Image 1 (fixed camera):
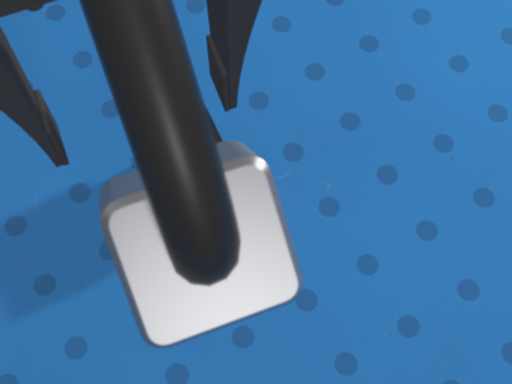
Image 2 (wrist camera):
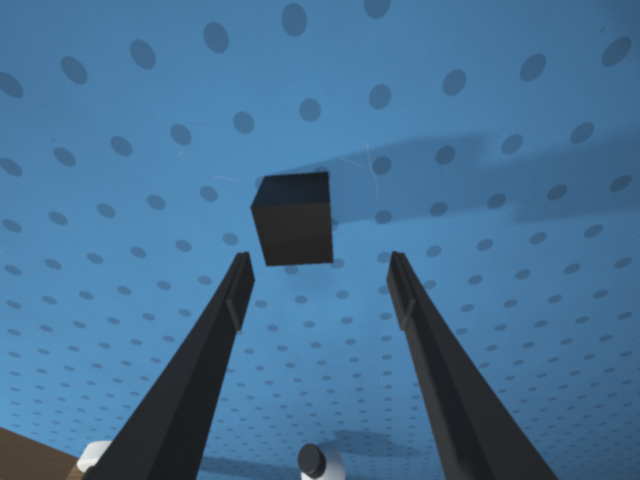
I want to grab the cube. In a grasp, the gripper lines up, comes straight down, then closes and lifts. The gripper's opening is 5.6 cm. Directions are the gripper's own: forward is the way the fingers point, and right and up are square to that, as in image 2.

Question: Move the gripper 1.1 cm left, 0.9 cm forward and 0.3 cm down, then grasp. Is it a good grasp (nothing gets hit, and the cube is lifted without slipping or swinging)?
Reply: Yes
